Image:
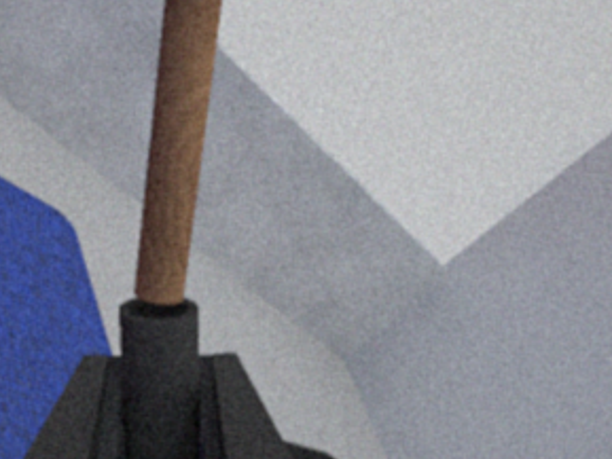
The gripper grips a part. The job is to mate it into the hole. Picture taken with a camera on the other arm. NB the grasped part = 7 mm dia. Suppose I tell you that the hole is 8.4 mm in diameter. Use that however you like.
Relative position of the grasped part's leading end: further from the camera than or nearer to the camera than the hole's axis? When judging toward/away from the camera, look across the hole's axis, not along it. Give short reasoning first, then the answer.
Tip at [158, 295], hole at [158, 307]
Gap along the axis ≈ 1.1 mm
Pushed straight in, it lands at [158, 302]
Its miss has a component of 5.2 px further from the camera
Scale that way ≈ 2.52 px/mm
Offset = 5.2 / 2.52 = 2.1 mm
Final answer: further
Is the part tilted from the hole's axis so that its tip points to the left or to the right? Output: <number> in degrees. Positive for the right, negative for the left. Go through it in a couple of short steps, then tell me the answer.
Tip at [158, 295]
30 mm back along its center line: [185, 67]
If it were straight, that would be at [154, 66]
The difference has a component of 31.6 px to the right
At about 8.06 px/mm, that's 31.6 / 8.06 = 3.9 mm
Its rear end leans asin(3.9 / 30) = 7° that way, so its tip points to the left
Final answer: -7
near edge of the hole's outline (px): [158, 319]
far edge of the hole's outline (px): [158, 297]
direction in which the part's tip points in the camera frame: [-0.13, 0.92, 0.37]
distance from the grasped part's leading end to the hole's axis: 2.1 mm
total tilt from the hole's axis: 8°
